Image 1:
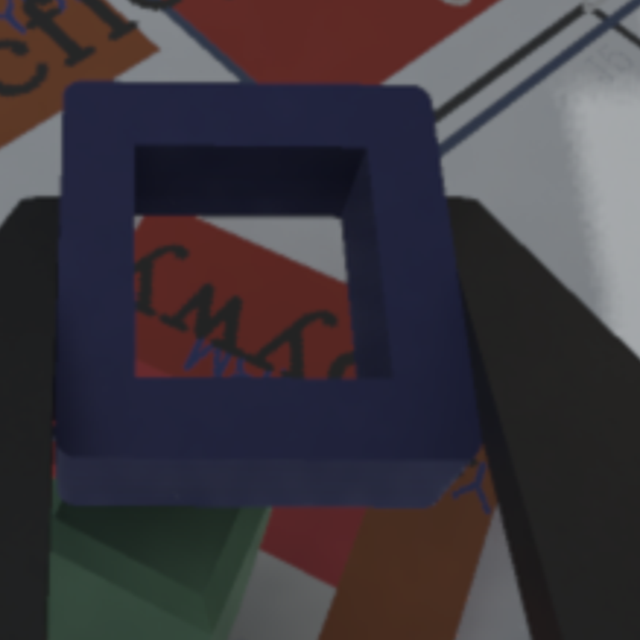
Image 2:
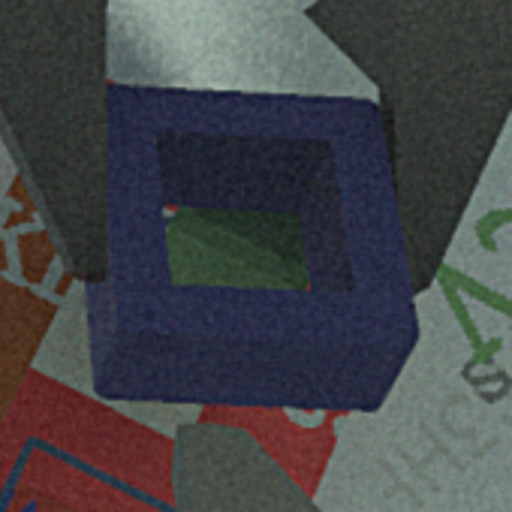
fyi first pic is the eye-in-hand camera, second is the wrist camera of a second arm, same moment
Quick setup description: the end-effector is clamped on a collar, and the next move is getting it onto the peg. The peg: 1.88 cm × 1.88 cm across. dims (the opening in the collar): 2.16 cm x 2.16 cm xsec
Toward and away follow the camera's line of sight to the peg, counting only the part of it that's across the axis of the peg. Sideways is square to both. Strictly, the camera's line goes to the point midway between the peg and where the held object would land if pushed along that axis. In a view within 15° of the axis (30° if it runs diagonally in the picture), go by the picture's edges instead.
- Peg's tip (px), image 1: (161, 484)
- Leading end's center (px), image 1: (239, 320)
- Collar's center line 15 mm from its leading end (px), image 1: (256, 259)
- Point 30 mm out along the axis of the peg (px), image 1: (192, 315)
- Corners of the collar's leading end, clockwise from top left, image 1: (63, 156), (398, 159), (442, 509), (56, 505)
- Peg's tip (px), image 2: (268, 192)
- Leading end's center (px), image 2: (223, 281)
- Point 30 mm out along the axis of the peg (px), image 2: (325, 87)
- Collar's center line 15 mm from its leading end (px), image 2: (252, 214)
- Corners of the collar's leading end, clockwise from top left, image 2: (73, 157), (343, 171), (384, 414), (93, 400)
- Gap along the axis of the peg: 4.8 mm
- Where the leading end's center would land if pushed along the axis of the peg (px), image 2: (215, 296)
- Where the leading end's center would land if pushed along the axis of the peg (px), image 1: (234, 345)

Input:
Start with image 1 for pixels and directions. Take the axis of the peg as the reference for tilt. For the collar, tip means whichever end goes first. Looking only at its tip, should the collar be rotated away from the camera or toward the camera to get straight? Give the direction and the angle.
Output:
Toward the camera, 10°

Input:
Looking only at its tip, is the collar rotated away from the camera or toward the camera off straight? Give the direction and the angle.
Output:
Away from the camera, 10°

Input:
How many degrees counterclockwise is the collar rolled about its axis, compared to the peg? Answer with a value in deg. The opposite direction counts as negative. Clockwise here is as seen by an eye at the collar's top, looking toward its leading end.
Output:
+27

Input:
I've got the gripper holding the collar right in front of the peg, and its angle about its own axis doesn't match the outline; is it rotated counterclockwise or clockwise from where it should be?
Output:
It's rotated 27° counterclockwise from where it should be.

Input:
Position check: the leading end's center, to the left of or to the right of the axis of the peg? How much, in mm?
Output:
Right, 4.0 mm

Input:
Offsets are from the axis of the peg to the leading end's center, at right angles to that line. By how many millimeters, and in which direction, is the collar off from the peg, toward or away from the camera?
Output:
15.8 mm away from the camera

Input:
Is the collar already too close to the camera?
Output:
No
